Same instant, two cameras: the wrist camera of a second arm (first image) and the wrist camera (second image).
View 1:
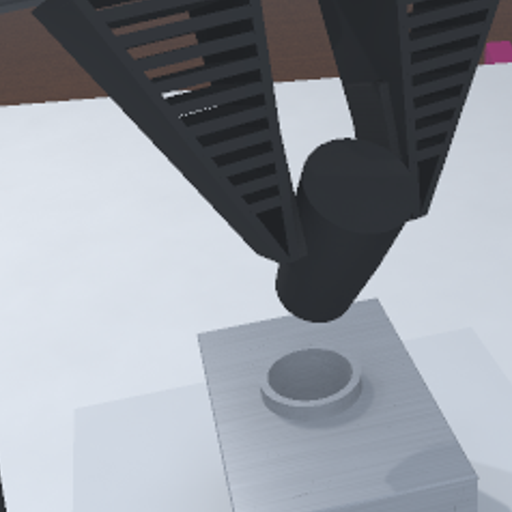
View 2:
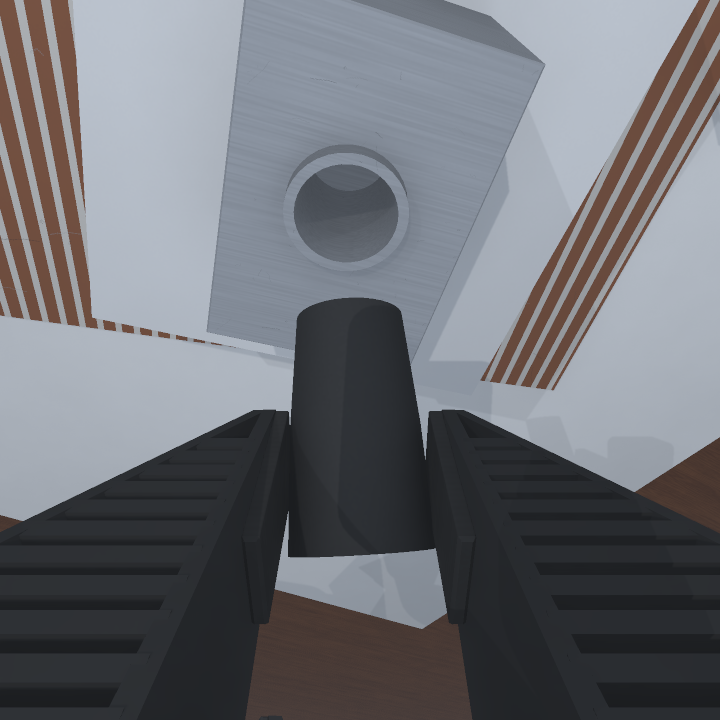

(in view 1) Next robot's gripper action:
Swing the gripped bung's rear end 15.8° left and 28.4° to the far side, pivoting on its leading end. Move the gripped bung 4 mm left and 5 mm to the far side. Then push it straight in.
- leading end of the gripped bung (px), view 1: (314, 288)
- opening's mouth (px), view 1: (309, 373)
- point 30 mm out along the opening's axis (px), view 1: (298, 279)
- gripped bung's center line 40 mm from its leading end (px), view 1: (358, 188)
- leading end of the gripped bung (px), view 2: (349, 319)
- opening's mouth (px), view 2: (346, 216)
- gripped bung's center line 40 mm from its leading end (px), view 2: (361, 544)
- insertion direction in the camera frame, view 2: [0.00, -0.65, 0.76]
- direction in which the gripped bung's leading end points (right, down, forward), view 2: [-0.06, -0.95, 0.29]
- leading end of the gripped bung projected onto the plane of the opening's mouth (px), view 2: (351, 241)
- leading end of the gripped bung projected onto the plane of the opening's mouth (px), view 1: (324, 384)
